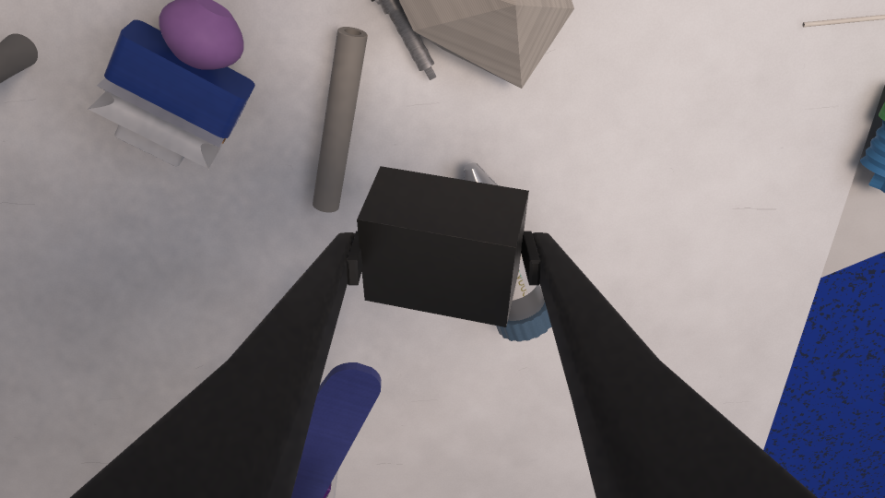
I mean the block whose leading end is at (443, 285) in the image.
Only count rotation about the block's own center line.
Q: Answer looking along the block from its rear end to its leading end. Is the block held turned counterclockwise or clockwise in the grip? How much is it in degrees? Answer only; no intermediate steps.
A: 13.1° clockwise
